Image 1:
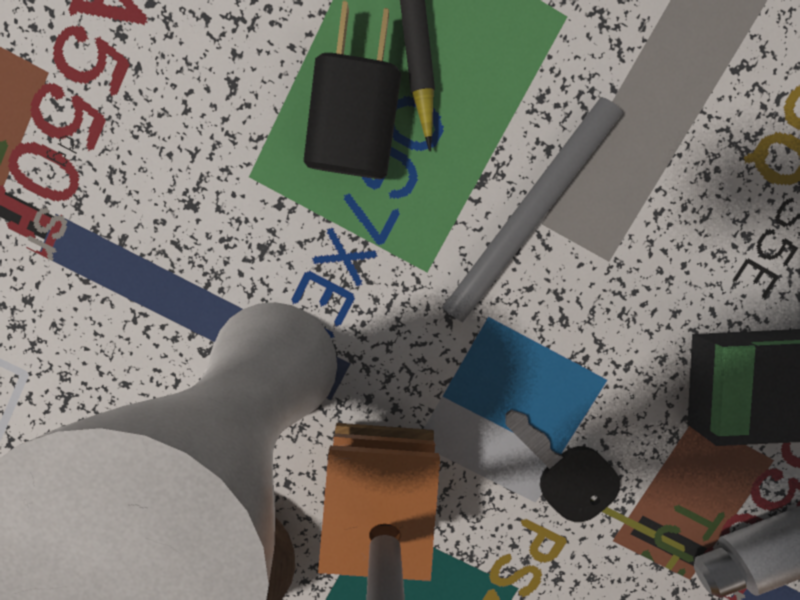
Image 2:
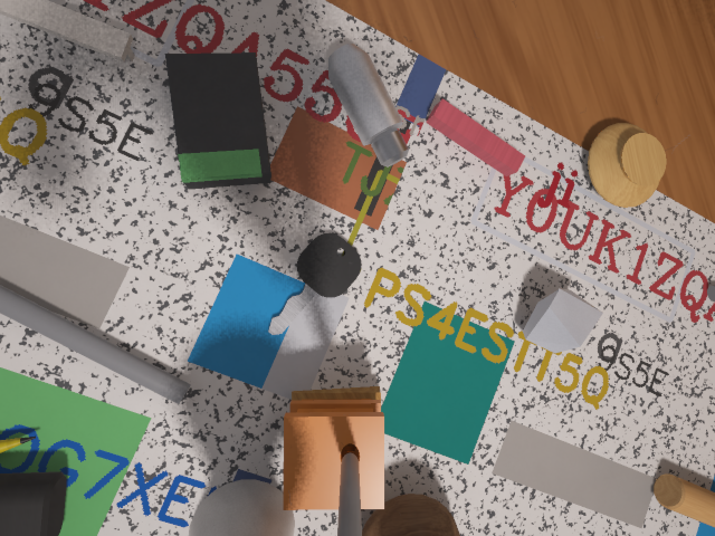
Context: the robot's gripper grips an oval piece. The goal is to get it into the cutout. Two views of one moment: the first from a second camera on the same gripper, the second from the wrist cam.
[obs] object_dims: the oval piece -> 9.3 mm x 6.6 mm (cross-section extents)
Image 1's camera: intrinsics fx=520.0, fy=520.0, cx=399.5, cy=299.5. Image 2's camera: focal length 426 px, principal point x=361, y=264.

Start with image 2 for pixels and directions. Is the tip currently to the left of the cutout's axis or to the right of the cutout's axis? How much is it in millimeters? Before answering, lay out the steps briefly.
Tip at x=350, y=465, cutout at x=350, y=456
Gap along the axis ≈ 7.6 mm
Pushed straight in, it lands at x=350, y=456
Its miss has a component of 0.1 px to the left
Scale that way ≈ 2.63 px/mm
Offset = 0.1 / 2.63 = 0.0 mm
=> 0.0 mm
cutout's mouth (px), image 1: x=385, y=535
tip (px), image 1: x=385, y=546
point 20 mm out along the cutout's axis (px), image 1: x=384, y=567
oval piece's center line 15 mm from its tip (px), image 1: x=385, y=571
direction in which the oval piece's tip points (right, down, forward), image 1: [-0.03, 0.02, 1.00]
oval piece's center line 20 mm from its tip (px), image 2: x=349, y=494
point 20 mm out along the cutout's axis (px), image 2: x=350, y=482
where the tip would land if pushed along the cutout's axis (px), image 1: x=385, y=535
